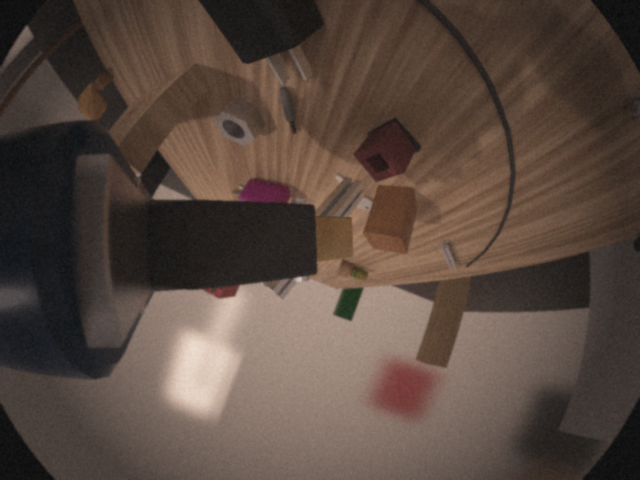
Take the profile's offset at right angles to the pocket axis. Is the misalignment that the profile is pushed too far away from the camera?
Yes
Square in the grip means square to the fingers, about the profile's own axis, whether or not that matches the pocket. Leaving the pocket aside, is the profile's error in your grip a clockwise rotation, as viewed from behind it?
Yes
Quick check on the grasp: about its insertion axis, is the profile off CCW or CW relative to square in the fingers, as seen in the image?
CW
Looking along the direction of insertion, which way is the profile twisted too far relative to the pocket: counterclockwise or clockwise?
clockwise
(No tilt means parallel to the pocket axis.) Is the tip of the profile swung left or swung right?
It's swung right.
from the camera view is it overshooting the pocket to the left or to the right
to the left
